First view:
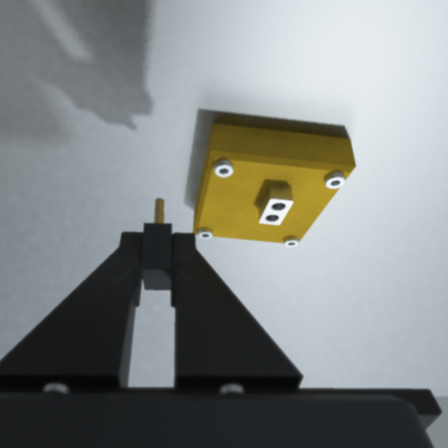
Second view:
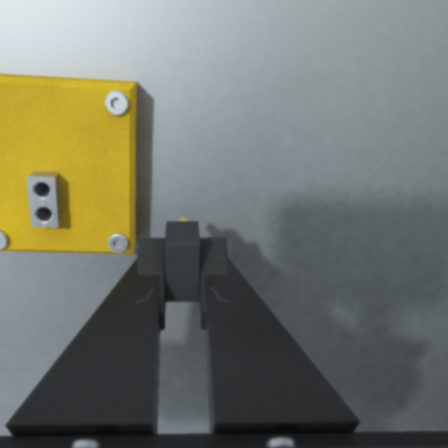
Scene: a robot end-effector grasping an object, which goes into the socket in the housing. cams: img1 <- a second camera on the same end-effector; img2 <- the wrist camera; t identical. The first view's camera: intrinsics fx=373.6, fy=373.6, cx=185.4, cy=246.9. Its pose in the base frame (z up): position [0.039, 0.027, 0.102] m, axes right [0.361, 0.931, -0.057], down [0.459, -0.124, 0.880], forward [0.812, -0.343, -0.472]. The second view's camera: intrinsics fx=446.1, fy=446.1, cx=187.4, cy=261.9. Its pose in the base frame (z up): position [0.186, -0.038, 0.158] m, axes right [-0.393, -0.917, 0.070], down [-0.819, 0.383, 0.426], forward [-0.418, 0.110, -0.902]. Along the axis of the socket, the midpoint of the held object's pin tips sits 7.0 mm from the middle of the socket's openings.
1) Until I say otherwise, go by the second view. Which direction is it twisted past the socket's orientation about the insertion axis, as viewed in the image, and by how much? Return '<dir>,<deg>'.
counterclockwise,3

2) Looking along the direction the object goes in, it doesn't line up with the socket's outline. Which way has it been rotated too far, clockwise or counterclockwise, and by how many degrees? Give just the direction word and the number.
counterclockwise 3

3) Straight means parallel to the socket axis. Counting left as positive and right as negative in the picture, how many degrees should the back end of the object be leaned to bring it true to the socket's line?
-3°
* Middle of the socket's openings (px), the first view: [275, 212]
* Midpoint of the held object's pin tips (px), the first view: [159, 207]
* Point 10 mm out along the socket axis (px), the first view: [276, 235]
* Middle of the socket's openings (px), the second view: [42, 202]
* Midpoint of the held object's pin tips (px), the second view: [182, 233]
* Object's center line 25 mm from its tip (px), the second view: [182, 268]
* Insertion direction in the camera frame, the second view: [-0.07, -0.43, 0.90]
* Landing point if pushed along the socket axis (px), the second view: [181, 225]
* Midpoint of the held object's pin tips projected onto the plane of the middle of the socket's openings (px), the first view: [161, 191]

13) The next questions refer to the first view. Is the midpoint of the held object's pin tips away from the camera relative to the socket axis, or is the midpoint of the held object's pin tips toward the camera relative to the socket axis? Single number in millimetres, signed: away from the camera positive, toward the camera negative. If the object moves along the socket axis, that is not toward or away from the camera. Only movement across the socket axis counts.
-13.4

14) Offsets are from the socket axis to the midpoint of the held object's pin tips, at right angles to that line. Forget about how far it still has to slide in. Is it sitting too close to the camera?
Yes
